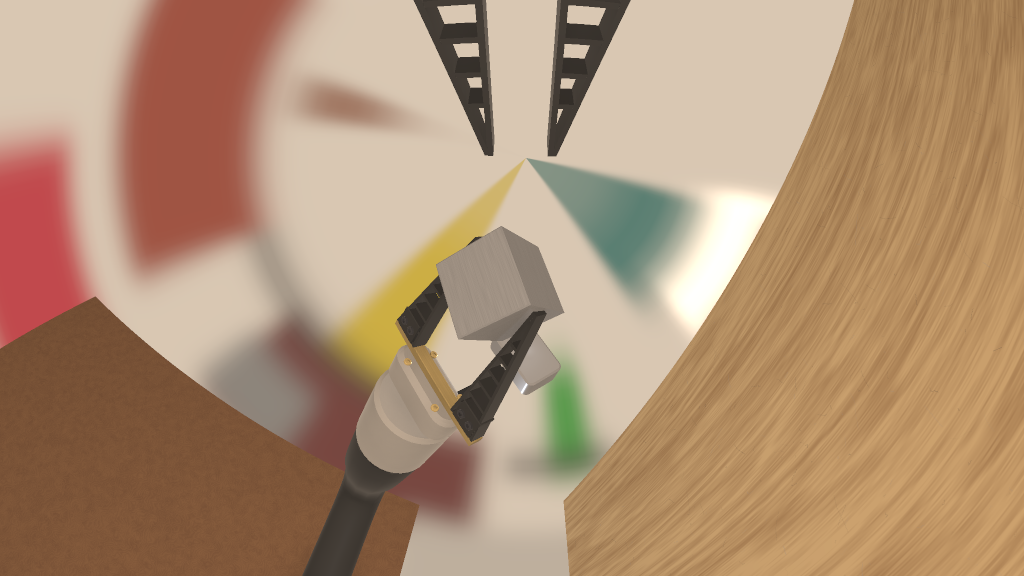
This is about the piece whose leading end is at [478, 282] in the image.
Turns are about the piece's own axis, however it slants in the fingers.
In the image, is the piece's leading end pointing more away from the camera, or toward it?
Toward

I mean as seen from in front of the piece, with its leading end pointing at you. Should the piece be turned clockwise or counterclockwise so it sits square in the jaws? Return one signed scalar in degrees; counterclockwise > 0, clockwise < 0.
17

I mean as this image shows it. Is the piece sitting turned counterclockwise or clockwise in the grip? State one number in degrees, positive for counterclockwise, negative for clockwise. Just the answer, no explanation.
-17

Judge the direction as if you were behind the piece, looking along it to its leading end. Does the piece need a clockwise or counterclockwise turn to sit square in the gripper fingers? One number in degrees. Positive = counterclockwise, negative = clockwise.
-17

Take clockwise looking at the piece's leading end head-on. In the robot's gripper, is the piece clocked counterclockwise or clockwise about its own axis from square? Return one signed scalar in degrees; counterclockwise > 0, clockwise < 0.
-17
